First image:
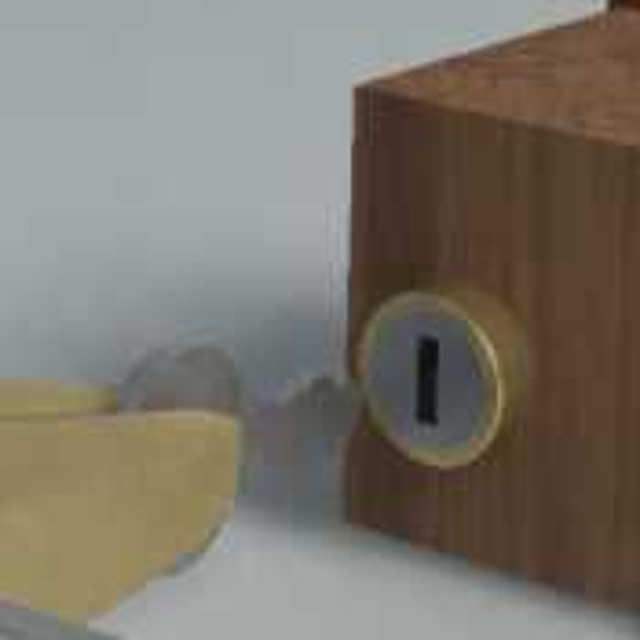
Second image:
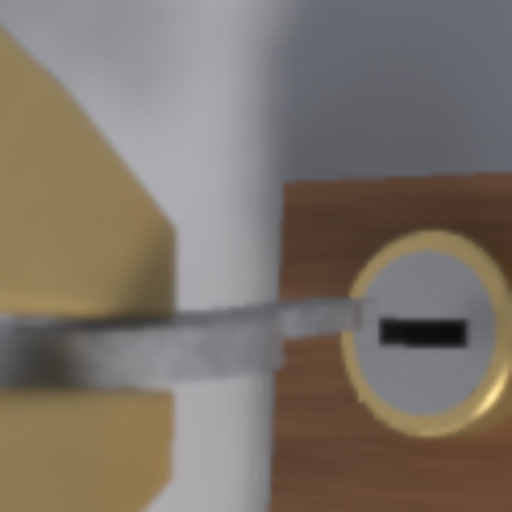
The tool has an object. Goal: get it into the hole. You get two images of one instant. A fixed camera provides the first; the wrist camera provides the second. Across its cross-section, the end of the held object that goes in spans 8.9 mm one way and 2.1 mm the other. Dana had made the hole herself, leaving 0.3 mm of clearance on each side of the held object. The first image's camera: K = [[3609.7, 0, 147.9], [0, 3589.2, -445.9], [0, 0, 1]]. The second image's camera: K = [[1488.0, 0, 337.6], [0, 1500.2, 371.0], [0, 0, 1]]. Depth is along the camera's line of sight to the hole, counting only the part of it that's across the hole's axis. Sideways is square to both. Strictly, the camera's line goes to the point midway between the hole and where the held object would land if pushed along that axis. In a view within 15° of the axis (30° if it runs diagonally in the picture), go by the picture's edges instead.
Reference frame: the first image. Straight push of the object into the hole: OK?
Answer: No. Tilt the object's back end 2 deg down in the image and 10 deg farther from the camera, pivoting on its tip. Shift the object 0.9 mm down in the image and 1.1 mm closer to the camera. Then guide it straight in.
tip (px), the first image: [353, 401]
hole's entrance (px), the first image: [427, 380]
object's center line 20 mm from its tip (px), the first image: [254, 431]
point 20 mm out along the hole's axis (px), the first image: [312, 427]
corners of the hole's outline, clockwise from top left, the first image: [418, 334], [439, 340], [436, 427], [415, 421]
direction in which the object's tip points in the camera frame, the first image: [0.53, 0.05, 0.85]
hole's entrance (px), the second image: [423, 333]
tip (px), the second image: [358, 309]
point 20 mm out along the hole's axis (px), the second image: [294, 320]
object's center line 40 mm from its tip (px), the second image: [66, 351]
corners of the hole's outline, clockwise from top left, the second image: [379, 317], [469, 319], [468, 349], [378, 346]
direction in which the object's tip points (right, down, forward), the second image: [0.45, -0.10, 0.89]
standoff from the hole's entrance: 11.3 mm
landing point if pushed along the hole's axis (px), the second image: [426, 317]
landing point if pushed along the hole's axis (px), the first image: [416, 375]
